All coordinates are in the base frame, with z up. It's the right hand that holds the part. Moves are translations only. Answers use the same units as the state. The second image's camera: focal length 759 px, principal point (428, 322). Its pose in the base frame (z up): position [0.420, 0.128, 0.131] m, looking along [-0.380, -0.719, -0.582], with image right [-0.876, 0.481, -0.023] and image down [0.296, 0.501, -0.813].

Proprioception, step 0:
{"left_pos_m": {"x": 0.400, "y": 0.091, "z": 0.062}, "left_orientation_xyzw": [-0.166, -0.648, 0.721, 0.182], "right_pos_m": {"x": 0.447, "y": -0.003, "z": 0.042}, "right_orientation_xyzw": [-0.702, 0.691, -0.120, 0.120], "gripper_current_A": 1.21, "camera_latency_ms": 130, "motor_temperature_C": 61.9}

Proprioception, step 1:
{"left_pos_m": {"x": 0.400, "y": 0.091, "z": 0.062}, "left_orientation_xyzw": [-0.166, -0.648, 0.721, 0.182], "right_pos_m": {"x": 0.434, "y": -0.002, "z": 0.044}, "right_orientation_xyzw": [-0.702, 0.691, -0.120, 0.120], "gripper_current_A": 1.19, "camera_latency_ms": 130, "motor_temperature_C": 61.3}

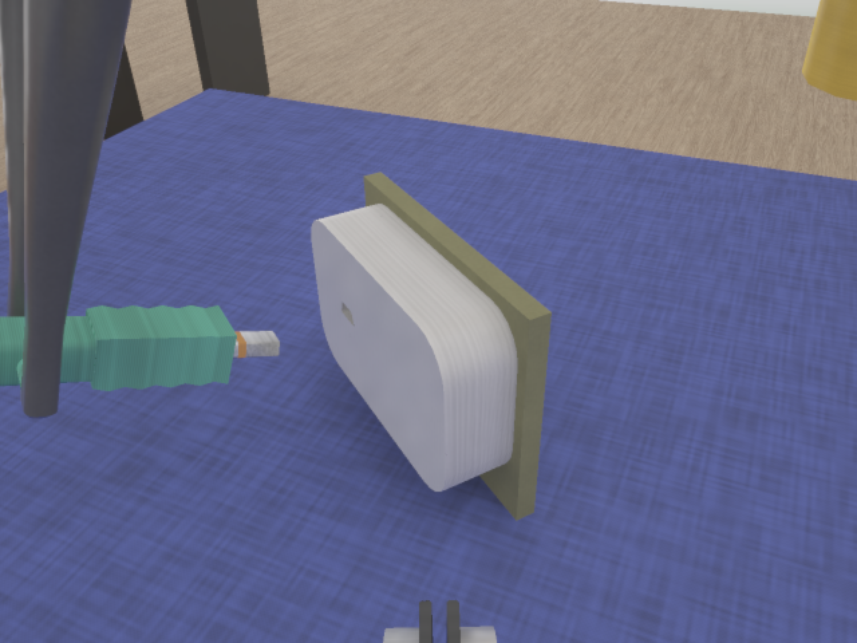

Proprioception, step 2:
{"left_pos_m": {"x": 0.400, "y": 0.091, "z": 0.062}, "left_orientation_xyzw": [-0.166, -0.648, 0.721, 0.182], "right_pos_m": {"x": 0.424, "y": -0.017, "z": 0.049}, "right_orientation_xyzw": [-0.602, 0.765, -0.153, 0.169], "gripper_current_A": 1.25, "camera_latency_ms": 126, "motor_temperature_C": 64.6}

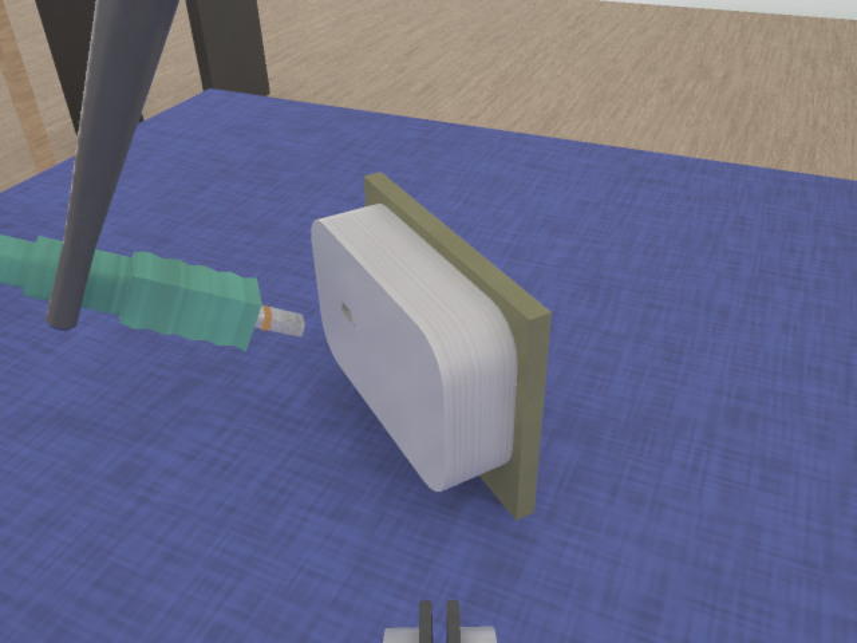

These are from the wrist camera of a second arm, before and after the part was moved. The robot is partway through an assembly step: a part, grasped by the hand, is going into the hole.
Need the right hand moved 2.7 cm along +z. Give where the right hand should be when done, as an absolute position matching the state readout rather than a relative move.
{"x": 0.424, "y": -0.017, "z": 0.076}
